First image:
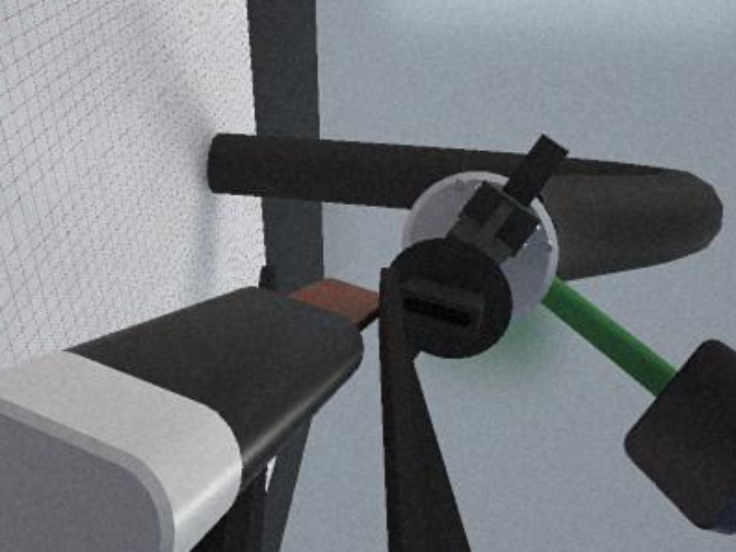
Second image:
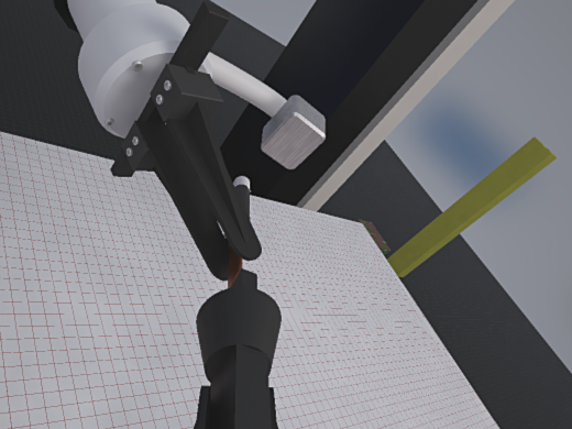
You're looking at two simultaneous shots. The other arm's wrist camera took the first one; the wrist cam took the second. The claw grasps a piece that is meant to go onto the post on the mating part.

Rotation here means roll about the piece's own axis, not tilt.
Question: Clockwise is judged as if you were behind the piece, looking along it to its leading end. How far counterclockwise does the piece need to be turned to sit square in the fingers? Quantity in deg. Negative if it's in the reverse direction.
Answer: 23
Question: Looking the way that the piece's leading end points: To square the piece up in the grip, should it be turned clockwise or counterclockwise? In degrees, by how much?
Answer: counterclockwise, 23°
